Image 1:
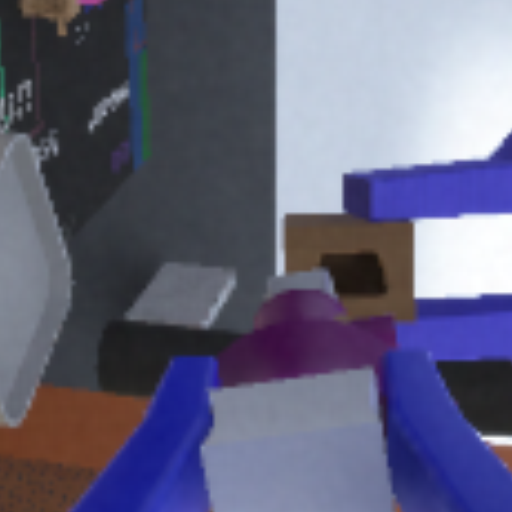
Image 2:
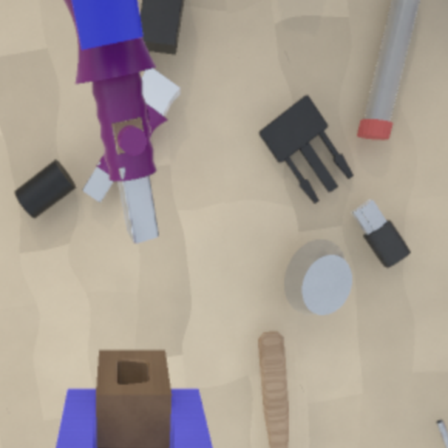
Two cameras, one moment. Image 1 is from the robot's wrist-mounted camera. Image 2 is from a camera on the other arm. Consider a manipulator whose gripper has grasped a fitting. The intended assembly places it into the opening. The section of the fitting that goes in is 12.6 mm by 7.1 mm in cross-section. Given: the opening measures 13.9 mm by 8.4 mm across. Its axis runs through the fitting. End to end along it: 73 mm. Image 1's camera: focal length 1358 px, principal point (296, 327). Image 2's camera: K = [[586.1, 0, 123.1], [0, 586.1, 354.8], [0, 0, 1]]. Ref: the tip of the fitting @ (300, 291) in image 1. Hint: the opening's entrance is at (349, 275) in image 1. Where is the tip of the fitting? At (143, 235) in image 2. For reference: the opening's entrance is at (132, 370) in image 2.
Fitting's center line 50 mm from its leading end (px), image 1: (301, 419)
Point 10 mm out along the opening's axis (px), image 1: (351, 283)
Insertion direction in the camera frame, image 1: [0.00, -0.18, 0.98]
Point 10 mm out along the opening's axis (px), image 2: (133, 337)
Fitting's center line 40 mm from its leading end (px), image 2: (113, 64)
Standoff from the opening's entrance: 34.7 mm
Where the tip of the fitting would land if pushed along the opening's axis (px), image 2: (141, 354)
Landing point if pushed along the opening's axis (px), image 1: (300, 263)
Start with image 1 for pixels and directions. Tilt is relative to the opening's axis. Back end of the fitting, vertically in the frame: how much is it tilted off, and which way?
11°, down
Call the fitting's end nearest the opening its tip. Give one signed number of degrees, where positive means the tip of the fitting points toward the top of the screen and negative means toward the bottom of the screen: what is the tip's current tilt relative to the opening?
11
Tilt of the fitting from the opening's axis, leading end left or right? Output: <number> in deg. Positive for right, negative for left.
0
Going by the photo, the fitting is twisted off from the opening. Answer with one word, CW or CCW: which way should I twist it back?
CW
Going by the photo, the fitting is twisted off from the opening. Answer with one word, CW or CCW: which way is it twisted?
CCW
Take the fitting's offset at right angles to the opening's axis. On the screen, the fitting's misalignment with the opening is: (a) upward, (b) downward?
(a) upward
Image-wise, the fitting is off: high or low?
High
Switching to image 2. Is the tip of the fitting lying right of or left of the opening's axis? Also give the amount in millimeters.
Right, 2.4 mm
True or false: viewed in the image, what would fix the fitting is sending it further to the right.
False
